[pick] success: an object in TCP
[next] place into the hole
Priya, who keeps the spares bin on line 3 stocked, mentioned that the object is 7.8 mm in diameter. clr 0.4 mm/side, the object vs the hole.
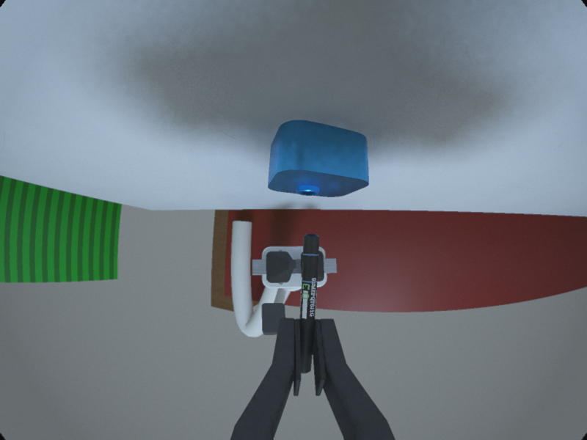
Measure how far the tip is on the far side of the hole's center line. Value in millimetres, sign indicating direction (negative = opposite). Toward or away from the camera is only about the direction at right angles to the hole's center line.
3.7
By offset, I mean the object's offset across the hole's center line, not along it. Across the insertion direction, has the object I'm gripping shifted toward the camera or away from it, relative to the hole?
It has shifted away from the camera.
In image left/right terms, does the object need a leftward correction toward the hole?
Yes
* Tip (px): (311, 234)
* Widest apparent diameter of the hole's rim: 18 px
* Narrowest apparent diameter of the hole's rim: 4 px
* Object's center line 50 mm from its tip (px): (306, 331)
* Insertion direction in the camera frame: [0.05, -0.99, 0.11]
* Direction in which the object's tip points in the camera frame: [0.05, -0.99, 0.11]
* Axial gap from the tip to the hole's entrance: 19.4 mm
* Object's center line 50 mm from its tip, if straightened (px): (306, 331)
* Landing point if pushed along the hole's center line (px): (313, 195)
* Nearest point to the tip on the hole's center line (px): (306, 233)
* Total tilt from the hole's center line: 0.0 degrees
